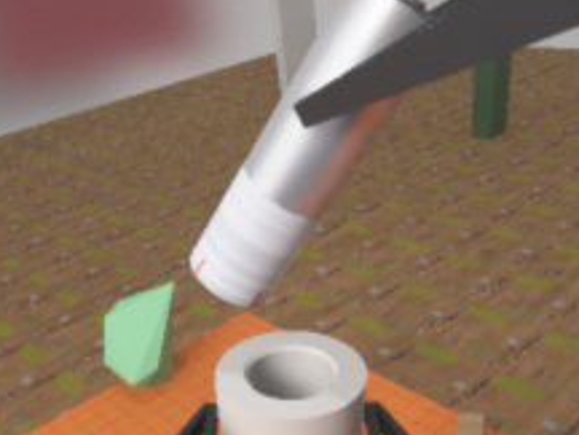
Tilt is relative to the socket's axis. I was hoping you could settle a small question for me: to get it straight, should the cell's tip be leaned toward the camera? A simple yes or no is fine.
Yes
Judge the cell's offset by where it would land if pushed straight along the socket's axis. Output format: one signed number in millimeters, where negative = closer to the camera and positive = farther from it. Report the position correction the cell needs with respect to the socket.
-11.1
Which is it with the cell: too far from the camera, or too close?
Too far from the camera, 11.1 mm.
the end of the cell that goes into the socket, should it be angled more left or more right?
right
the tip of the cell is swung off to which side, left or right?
left
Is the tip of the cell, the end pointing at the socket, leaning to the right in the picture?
No
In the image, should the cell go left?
No
